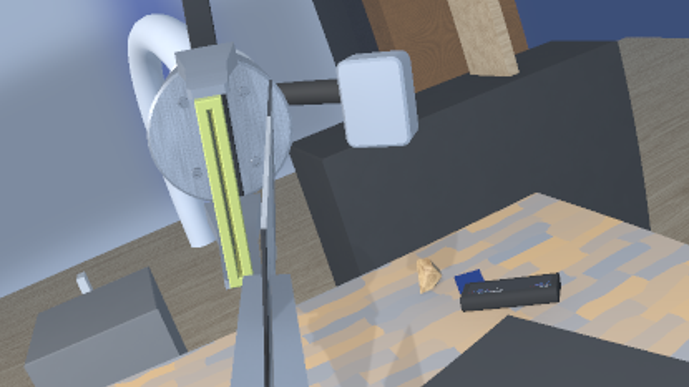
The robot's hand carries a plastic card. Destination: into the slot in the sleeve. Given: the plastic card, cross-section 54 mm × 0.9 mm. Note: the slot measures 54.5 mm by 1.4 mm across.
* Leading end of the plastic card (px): (272, 170)
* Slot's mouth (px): (226, 197)
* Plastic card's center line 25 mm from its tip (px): (271, 209)
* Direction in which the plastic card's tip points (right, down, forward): [0.06, -0.48, 0.88]
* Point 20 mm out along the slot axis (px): (228, 217)
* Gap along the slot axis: 11 mm
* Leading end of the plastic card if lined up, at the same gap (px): (227, 208)
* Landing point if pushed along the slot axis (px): (269, 161)
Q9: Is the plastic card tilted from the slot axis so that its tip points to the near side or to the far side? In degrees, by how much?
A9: 7° to the near side
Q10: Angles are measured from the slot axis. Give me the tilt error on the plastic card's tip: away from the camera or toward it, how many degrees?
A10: Toward the camera, 7°
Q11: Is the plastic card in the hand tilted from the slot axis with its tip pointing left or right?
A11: Right
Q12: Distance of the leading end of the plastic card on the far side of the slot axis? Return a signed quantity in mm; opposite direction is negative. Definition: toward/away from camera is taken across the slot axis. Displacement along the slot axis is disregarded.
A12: -8
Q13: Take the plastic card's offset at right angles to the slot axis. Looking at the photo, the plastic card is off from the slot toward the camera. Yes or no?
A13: Yes
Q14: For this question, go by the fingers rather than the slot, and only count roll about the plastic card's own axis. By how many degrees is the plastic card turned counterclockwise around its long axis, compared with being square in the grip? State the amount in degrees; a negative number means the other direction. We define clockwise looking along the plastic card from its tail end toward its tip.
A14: 0
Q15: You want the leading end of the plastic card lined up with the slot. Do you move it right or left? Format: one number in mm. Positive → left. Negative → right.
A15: 15
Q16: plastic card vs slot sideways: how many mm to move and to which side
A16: 15 mm, left
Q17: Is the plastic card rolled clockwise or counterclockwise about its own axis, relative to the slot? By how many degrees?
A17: 7° clockwise
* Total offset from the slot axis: 17 mm
